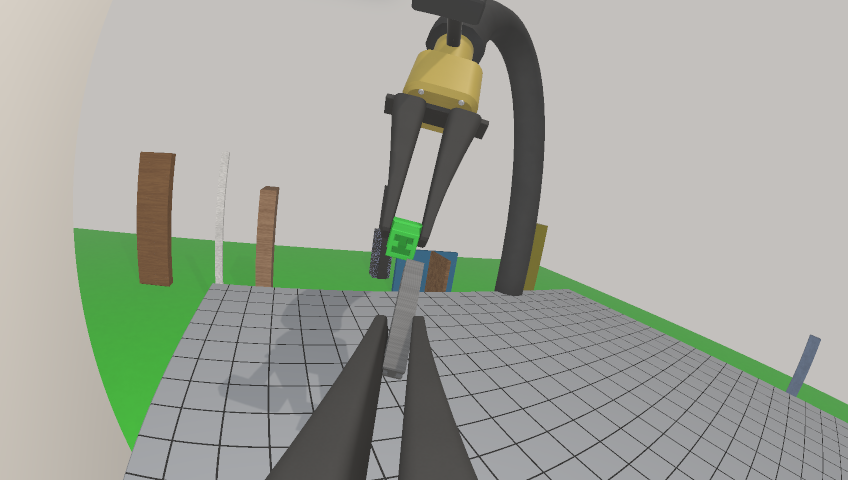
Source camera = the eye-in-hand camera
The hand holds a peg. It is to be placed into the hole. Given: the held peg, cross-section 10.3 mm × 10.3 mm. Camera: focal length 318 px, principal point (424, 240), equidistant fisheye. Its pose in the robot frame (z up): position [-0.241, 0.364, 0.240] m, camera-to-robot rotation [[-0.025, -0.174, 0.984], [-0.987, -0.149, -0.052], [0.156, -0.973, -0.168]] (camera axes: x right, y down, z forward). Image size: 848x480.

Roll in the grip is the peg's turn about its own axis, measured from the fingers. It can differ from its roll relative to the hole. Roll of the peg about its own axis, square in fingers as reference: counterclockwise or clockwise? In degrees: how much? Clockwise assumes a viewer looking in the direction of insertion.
15° clockwise
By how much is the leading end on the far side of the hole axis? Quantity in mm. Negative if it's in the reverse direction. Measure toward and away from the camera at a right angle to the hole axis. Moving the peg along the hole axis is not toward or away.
10.2
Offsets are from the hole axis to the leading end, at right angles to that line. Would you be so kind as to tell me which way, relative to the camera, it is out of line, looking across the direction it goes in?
Away from the camera
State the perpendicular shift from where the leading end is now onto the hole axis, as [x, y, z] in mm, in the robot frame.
[-0.5, 8.4, 10.0]
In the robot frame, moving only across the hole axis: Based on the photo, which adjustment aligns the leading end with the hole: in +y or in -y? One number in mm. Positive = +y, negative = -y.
8.4
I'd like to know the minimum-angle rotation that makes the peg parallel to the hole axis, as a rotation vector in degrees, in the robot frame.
[0, 30, 4]
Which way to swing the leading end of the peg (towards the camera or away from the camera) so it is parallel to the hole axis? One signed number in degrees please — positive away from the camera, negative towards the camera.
30
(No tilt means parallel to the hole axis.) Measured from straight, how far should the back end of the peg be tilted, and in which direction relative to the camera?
30°, toward the camera
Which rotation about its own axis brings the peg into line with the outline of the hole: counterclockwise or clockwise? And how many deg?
1° counterclockwise
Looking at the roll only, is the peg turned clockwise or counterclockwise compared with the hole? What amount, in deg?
1° clockwise
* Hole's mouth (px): (402, 245)
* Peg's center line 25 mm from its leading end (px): (406, 299)
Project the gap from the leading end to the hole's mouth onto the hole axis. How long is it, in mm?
Unclear from nearly end-on: roughly 0 to 10 mm. A side view would settle it.
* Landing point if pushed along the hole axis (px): (413, 263)
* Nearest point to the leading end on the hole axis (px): (401, 247)
